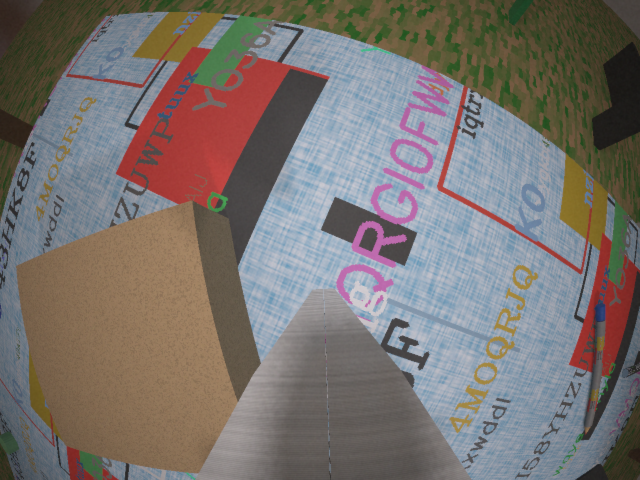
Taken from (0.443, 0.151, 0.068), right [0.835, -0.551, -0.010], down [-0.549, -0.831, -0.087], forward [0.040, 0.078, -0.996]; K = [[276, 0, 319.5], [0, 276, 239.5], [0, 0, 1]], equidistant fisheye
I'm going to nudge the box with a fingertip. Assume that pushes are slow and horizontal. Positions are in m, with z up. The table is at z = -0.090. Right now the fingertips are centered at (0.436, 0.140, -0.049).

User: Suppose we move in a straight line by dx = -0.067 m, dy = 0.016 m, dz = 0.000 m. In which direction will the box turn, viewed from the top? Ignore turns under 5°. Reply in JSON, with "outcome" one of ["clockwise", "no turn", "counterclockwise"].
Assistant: {"outcome": "no turn"}
